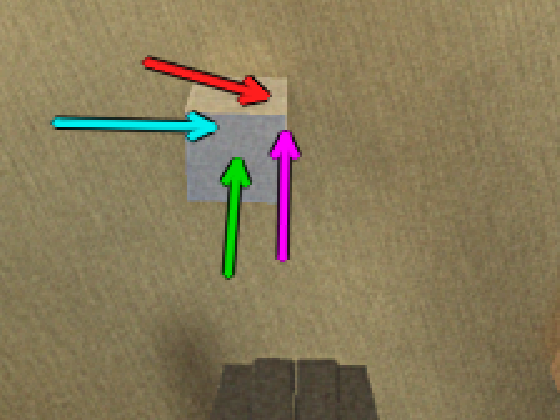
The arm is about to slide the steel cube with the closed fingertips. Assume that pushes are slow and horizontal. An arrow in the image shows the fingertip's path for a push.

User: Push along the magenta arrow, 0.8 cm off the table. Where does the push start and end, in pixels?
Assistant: From [283, 257] to [285, 135]

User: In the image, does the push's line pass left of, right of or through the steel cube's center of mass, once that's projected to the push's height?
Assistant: Right of it

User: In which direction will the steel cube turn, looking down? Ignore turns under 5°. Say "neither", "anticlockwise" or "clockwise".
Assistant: anticlockwise
